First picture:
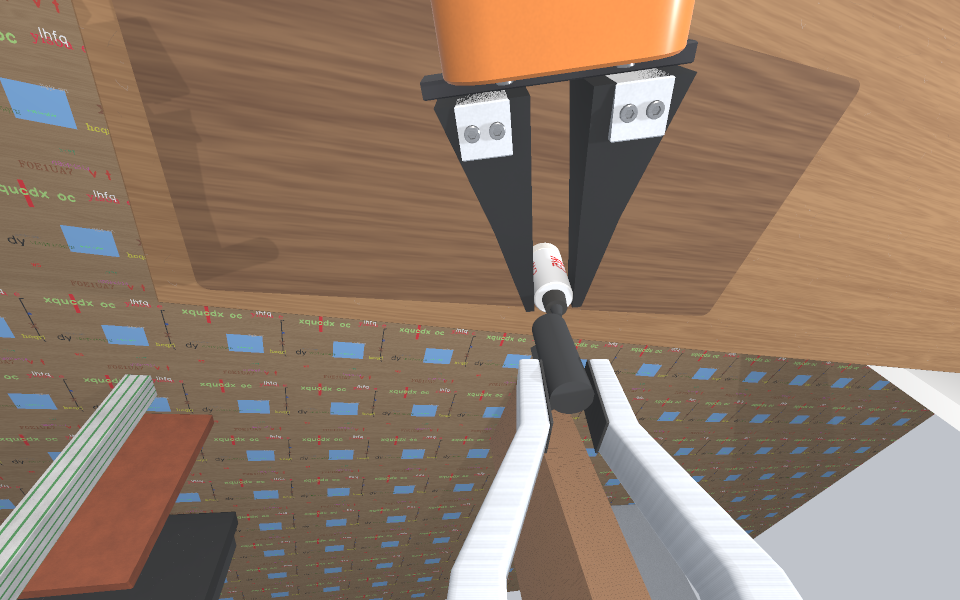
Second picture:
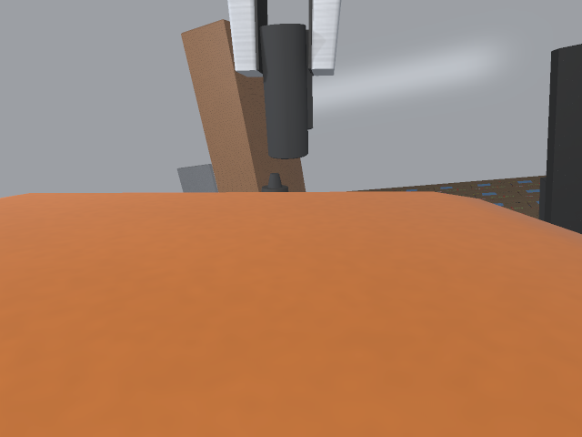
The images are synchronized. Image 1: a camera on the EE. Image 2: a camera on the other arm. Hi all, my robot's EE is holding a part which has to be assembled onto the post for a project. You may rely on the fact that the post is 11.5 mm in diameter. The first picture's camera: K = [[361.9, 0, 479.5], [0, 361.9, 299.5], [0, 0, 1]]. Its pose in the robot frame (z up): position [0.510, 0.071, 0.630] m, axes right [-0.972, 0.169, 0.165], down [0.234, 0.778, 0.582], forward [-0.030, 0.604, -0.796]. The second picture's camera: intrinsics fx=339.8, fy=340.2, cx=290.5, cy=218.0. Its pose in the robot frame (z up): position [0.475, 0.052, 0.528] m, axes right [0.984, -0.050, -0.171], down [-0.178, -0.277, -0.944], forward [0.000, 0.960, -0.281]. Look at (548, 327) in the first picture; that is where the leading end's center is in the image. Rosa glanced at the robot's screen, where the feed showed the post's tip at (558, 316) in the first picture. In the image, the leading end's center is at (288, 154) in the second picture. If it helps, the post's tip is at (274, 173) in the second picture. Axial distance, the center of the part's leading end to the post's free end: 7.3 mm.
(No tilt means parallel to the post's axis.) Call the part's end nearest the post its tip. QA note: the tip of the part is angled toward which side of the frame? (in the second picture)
Right

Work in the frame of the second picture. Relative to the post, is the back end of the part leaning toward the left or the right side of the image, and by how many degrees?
Toward the left side, 2 degrees

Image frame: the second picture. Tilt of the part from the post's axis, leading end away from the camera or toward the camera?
Away

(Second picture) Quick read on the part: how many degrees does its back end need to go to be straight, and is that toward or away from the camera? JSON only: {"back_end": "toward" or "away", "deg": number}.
{"back_end": "away", "deg": 7}

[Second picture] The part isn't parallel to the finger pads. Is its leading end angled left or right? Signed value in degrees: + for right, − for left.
1
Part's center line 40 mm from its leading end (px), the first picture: (570, 392)
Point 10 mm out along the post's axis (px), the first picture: (562, 330)
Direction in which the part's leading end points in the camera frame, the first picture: [-0.02, -0.50, 0.86]
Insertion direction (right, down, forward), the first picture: [0.00, -0.61, 0.79]
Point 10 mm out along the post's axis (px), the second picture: (274, 147)
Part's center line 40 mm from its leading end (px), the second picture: (283, 35)
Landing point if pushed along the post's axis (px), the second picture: (288, 173)
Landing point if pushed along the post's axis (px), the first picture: (546, 316)

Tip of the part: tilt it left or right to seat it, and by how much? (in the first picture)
Right by 3°

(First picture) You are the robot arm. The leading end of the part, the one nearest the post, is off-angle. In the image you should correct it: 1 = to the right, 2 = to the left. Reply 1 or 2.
1
